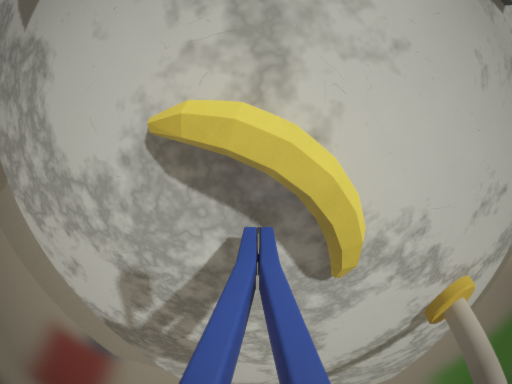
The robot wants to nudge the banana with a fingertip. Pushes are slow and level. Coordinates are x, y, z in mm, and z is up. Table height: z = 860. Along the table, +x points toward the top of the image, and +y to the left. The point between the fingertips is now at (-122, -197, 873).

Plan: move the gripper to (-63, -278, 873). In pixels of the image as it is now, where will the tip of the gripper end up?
(408, 150)

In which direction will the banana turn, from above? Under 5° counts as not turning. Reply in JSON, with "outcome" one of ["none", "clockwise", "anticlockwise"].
{"outcome": "anticlockwise"}

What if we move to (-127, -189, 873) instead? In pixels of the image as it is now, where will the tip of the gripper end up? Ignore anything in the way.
(244, 248)

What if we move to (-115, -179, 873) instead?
(227, 232)

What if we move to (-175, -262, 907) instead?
(352, 327)

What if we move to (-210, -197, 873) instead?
(257, 317)
